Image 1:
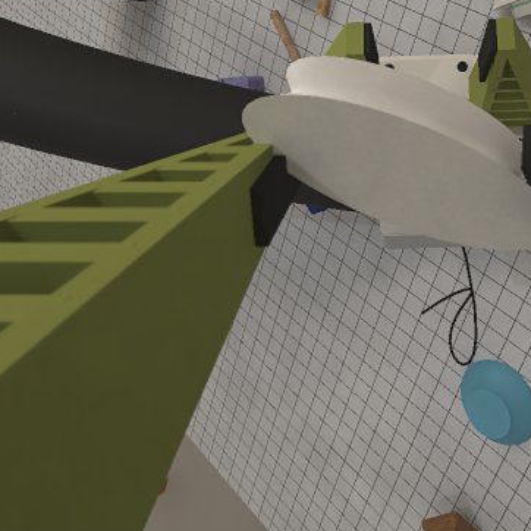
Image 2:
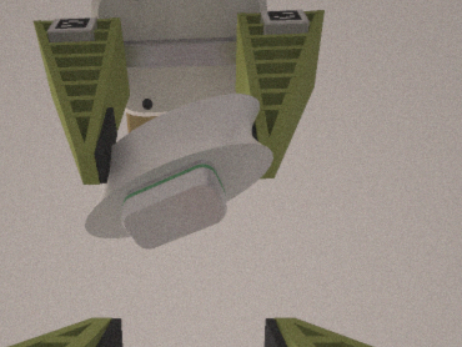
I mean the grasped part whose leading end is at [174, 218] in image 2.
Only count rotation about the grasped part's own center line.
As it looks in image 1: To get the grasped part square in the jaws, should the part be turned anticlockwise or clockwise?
anticlockwise
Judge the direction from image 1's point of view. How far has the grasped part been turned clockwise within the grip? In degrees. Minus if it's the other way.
+23
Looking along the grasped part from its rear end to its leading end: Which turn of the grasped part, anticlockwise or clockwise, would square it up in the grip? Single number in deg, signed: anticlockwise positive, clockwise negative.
+23
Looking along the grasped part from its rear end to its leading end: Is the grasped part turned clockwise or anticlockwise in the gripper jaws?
clockwise
